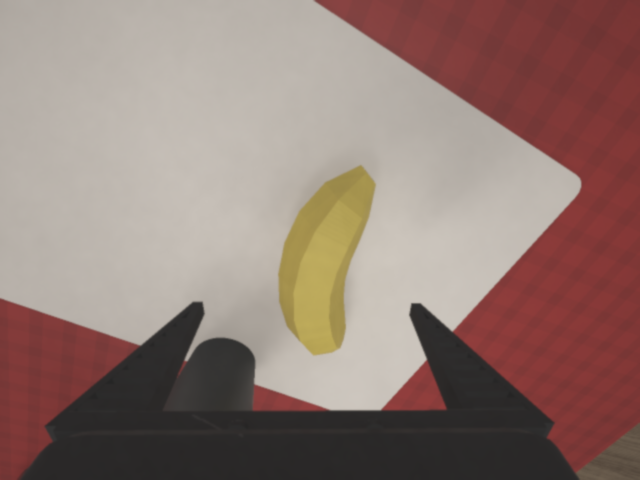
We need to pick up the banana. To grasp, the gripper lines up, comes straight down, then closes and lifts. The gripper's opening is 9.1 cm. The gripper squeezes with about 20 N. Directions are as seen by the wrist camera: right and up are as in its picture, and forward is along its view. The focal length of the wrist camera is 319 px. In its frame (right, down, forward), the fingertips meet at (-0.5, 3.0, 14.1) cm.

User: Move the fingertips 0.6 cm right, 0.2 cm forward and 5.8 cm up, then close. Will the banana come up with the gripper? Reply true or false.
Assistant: false

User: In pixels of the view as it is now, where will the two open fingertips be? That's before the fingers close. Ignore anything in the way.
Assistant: (218, 174) and (421, 179)

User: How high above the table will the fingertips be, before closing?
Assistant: 1.9 cm
